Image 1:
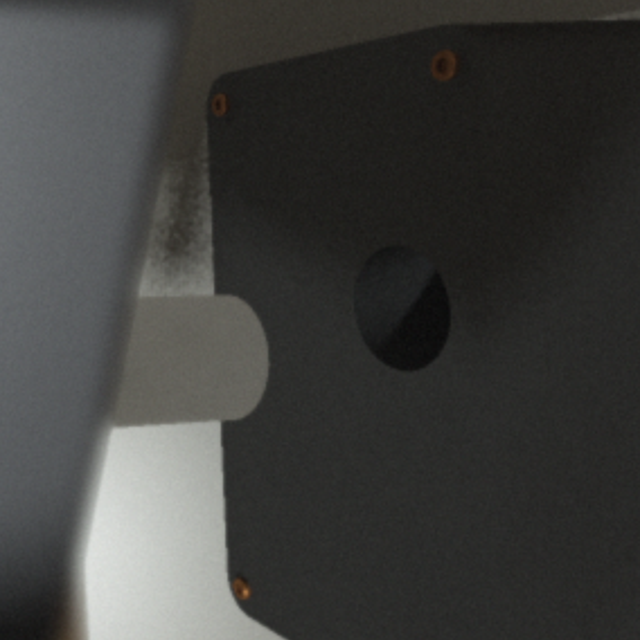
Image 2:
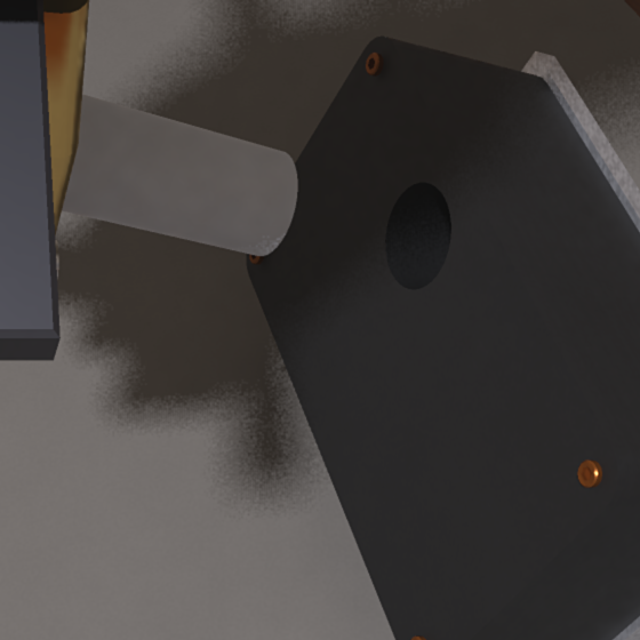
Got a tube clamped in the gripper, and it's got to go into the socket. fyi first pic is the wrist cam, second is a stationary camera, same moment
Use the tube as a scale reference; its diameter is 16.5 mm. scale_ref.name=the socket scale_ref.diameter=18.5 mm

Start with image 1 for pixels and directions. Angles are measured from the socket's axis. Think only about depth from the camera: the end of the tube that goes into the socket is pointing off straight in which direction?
Away from the camera
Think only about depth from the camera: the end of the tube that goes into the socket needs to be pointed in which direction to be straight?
Toward the camera
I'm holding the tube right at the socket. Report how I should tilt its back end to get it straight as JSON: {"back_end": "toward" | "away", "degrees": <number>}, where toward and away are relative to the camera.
{"back_end": "away", "degrees": 3.3}
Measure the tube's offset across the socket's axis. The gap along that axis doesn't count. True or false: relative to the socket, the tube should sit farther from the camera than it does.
True
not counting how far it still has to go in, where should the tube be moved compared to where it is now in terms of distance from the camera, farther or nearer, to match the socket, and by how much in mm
farther, 3.8 mm
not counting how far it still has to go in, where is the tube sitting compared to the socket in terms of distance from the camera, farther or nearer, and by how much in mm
nearer, 3.8 mm
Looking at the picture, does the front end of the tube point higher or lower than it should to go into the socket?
lower
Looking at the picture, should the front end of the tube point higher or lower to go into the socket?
higher
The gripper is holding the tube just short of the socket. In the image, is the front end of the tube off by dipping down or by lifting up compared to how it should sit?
down
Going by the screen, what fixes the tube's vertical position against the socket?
Bring it higher
